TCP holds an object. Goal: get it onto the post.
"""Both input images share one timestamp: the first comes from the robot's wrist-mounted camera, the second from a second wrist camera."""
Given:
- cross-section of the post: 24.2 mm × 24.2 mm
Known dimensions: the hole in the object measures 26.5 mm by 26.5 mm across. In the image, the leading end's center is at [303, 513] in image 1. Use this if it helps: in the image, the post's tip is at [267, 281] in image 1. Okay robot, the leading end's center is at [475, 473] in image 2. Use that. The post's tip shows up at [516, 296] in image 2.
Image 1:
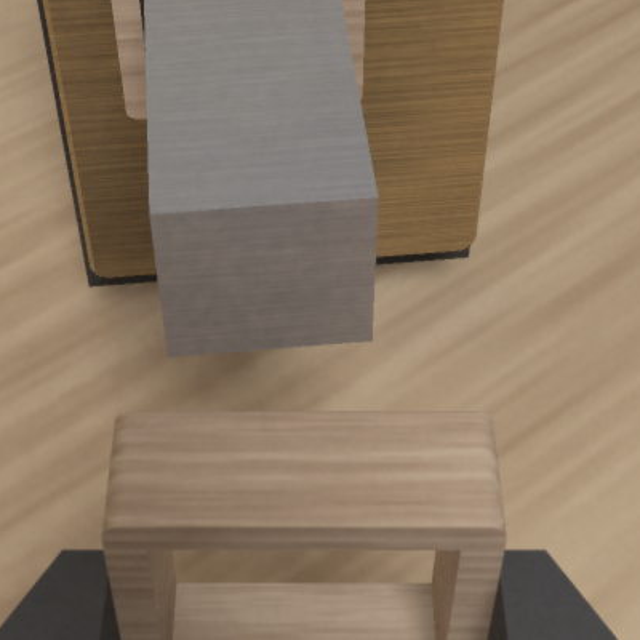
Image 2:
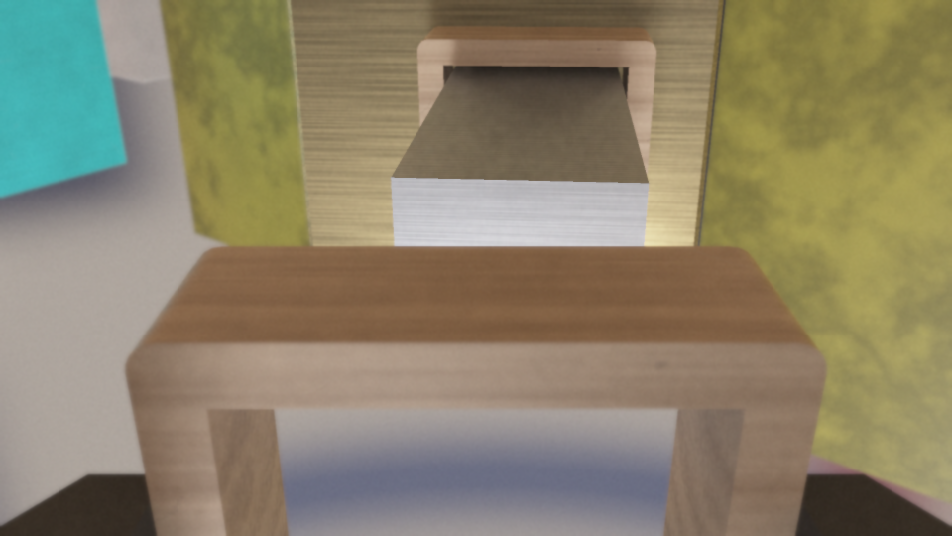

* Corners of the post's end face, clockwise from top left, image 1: [149, 214], [378, 197], [372, 341], [167, 357]
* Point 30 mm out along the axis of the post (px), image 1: [291, 514]
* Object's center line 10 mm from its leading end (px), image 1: [303, 607]
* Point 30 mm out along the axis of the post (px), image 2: [493, 490]
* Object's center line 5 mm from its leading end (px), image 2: [475, 523]
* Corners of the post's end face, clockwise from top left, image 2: [390, 177], [648, 183], [631, 404], [402, 394]
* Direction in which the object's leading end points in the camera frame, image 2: [0.00, -0.42, 0.91]
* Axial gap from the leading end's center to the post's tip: 29.4 mm
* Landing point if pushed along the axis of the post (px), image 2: [504, 287]
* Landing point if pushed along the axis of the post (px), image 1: [278, 286]

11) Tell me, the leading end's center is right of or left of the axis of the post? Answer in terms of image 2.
Left

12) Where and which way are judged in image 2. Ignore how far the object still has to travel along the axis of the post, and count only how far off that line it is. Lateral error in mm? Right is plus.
-1.3 mm

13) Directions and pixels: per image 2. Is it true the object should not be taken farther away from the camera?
No

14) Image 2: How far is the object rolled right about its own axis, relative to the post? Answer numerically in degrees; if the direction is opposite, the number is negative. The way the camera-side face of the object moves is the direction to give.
1

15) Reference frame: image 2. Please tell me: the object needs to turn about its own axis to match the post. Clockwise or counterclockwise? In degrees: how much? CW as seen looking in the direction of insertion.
Counterclockwise, 1 degree

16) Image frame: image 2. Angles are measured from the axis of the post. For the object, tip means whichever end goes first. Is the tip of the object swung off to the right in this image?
No.

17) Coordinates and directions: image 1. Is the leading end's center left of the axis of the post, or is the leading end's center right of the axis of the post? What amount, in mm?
Right, 1.2 mm

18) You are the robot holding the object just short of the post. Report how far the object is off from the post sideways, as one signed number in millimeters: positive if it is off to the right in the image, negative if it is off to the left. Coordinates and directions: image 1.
+1.2 mm
